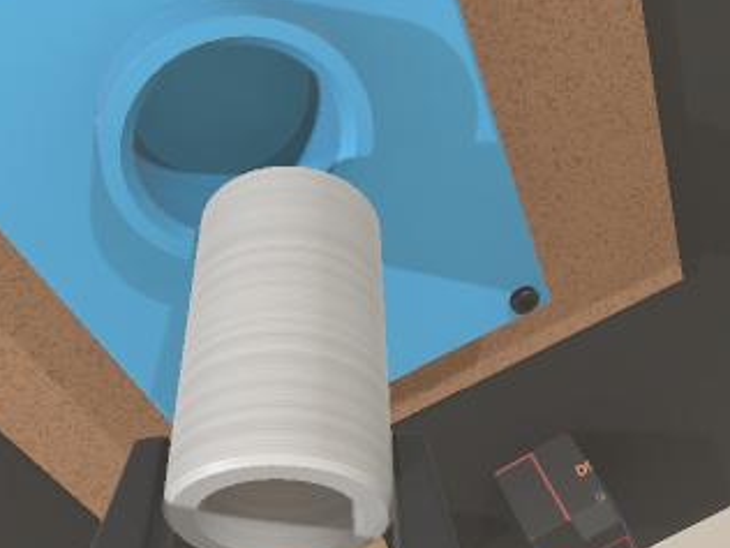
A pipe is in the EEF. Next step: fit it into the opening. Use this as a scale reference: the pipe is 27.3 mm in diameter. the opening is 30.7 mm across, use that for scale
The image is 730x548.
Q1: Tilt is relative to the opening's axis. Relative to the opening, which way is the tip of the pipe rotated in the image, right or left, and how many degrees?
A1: Right, 17 degrees

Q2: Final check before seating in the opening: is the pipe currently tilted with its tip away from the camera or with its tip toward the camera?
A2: It is tilted with its tip 7° toward the camera.

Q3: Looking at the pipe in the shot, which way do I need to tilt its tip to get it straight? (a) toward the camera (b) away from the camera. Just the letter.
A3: b

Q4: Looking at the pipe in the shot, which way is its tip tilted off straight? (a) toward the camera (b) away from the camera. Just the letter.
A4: a

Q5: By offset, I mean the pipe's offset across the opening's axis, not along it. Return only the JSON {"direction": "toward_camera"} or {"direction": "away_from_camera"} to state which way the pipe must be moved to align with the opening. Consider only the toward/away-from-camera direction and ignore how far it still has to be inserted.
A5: {"direction": "toward_camera"}

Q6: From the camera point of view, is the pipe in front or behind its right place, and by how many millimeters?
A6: Behind, 13.6 mm

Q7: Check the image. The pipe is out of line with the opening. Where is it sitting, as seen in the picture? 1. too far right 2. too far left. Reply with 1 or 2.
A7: 1
